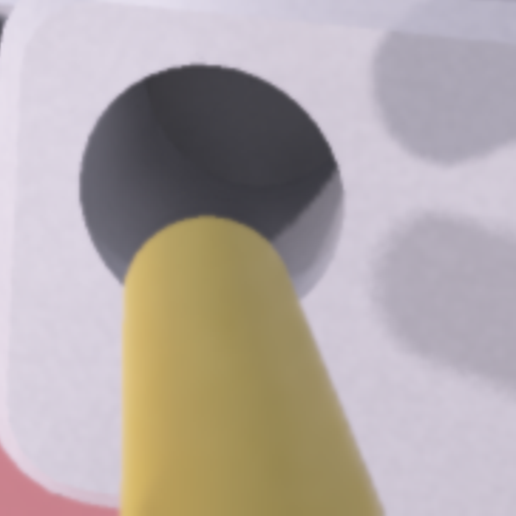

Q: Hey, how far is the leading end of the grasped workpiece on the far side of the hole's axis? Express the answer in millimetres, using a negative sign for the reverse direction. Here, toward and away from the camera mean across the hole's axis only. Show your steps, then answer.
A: Tip at (208, 301), hole at (209, 195)
Gap along the axis ≈ 16.3 mm
Pushed straight in, it lands at (240, 196)
Its miss has a component of 10.9 px closer to the camera
Scale that way ≈ 14.97 px/mm
Offset = 10.9 / 14.97 = 0.7 mm
Final answer: -0.7
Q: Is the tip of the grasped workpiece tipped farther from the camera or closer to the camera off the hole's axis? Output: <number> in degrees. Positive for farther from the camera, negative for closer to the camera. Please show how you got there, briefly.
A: Tip at (208, 301)
20 mm back along its center line: (244, 492)
If it were straight, that would be at (148, 492)
The difference has a component of 33.5 px closer to the camera
At about 21.89 px/mm, that's 33.5 / 21.89 = 1.5 mm
Its tail end leans asin(1.5 / 20) = 4° that way, so its tip points farther from the camera
Final answer: 4
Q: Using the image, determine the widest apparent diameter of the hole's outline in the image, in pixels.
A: 275
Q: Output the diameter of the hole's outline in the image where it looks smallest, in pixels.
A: 251
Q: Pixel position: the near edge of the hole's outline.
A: (250, 73)
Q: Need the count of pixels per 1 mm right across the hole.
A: 15.8
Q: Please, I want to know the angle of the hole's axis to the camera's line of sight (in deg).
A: 21
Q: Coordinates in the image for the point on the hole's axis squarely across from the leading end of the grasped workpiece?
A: (171, 300)
